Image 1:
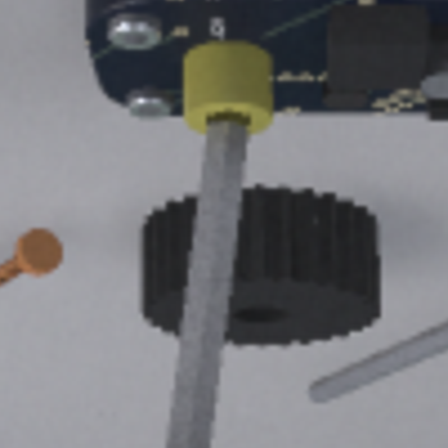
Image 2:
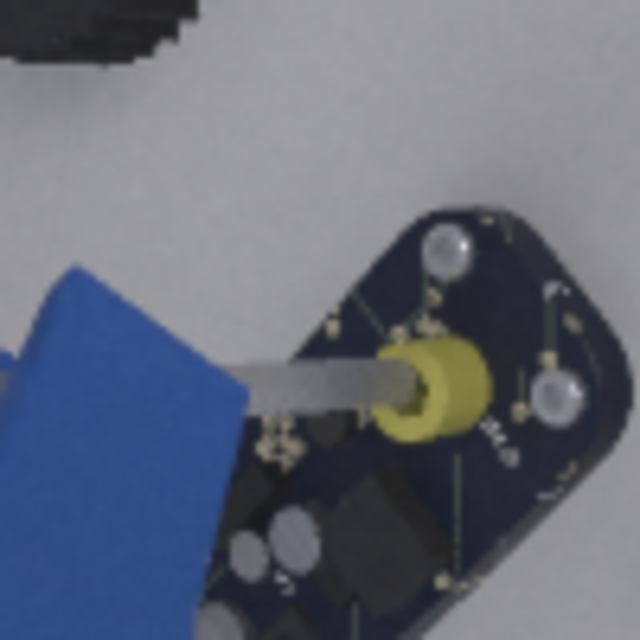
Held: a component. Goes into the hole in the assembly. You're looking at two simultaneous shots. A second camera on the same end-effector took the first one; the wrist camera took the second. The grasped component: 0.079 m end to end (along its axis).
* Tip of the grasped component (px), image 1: [228, 128]
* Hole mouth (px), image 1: [228, 120]
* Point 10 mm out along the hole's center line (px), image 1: [230, 208]
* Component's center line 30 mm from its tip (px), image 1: [194, 401]
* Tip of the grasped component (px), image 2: [397, 381]
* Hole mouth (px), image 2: [406, 391]
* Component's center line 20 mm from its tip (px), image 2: [277, 388]
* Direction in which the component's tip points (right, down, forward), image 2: [0.37, 0.07, 0.92]
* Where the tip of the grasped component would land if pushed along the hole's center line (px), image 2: [399, 381]
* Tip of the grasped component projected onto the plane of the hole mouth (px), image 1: [228, 125]

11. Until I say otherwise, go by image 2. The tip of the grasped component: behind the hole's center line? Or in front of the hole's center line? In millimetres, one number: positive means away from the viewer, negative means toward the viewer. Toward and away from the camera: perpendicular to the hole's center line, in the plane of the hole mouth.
0.6

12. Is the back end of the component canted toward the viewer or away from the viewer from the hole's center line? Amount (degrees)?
Toward, 6 deg

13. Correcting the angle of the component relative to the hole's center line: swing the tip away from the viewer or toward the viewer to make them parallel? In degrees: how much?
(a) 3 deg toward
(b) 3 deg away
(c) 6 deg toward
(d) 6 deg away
c

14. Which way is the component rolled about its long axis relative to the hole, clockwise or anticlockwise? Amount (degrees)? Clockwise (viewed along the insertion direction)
Unclear from this view: probably between 9 deg clockwise and 19 deg anticlockwise. I'd look again from closer, or from another side.

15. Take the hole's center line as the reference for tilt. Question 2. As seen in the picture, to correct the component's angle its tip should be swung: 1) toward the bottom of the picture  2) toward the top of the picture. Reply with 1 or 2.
2
